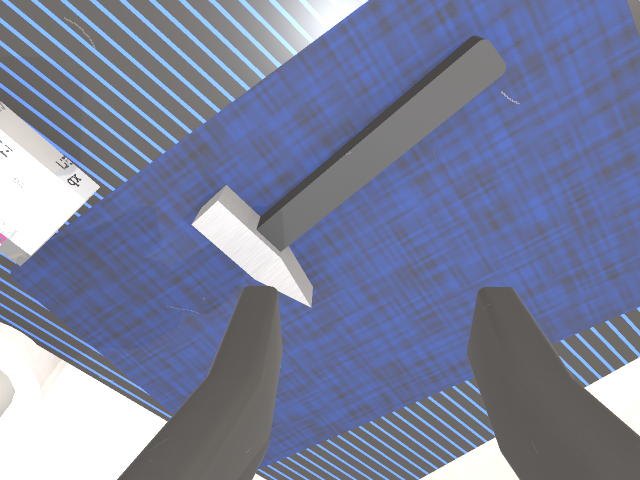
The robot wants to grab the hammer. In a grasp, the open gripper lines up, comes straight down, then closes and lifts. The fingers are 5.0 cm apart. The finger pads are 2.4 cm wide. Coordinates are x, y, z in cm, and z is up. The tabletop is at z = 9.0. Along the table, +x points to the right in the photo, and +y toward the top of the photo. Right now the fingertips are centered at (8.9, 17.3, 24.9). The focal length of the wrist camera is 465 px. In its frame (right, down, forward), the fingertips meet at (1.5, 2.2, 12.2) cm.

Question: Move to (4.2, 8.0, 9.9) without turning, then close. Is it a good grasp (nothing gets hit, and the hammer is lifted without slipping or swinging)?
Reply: Yes

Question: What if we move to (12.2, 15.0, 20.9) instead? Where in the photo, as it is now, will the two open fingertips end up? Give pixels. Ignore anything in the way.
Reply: (386, 306) and (527, 306)

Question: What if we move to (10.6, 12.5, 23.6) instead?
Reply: (340, 412) and (490, 414)
